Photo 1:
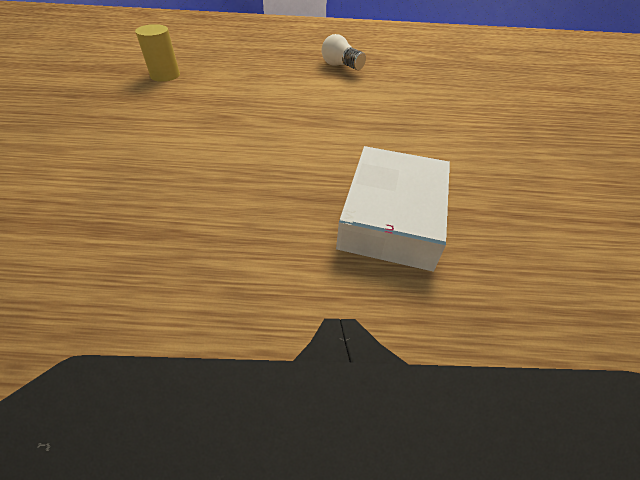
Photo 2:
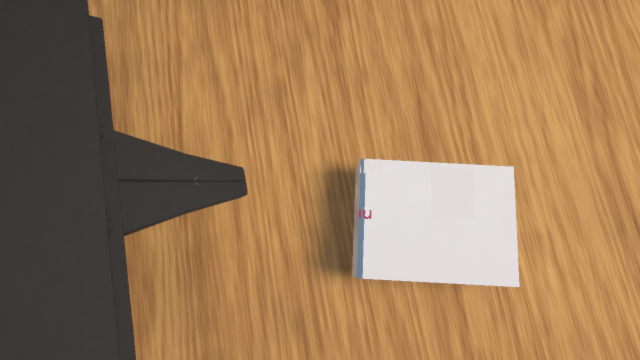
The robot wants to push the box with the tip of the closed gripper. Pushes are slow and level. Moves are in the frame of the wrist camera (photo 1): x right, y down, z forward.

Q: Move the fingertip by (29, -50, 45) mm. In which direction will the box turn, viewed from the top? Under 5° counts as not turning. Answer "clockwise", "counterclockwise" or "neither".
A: neither

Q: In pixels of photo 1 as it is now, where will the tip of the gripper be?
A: (388, 215)

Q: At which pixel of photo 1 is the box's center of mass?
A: (395, 203)
